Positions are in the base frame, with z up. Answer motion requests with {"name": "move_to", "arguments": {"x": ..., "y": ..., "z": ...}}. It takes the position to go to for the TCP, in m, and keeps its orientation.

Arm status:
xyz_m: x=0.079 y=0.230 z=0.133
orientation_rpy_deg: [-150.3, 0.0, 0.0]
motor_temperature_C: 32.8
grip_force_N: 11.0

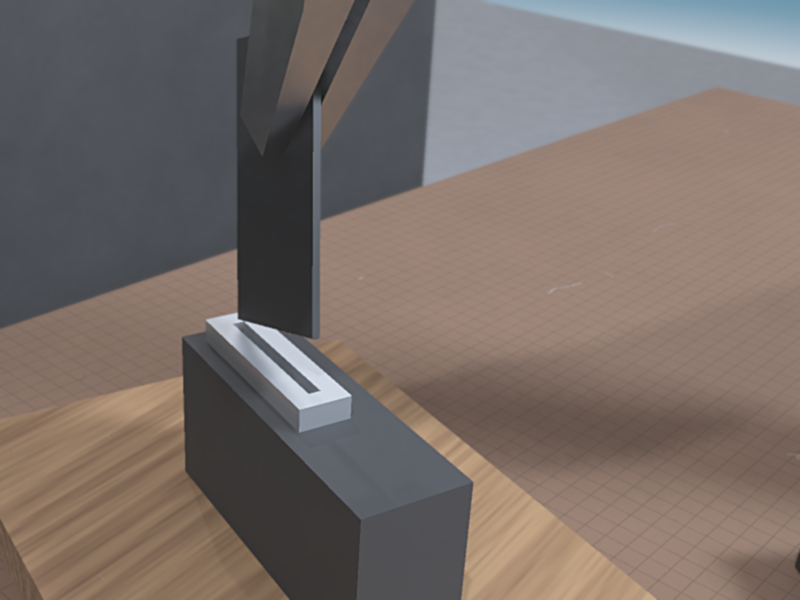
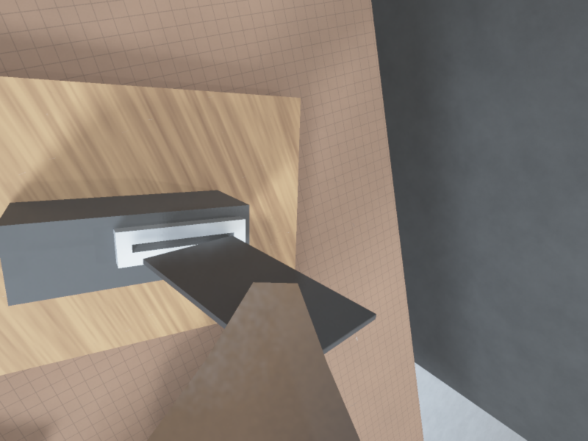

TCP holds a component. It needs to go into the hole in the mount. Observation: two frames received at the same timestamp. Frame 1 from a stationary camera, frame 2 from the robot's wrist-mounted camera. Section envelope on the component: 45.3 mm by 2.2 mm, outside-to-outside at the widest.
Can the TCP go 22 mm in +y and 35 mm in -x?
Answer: {"name": "move_to", "arguments": {"x": 0.044, "y": 0.252, "z": 0.133}}
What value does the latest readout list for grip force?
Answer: 11.0 N
